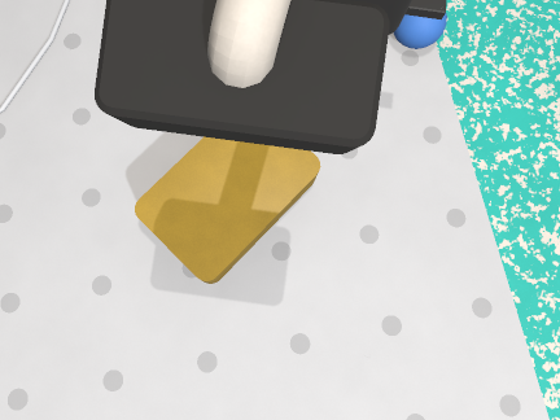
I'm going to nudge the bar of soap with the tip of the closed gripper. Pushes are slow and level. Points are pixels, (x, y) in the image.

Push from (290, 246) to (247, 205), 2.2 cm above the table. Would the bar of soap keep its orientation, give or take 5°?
Yes
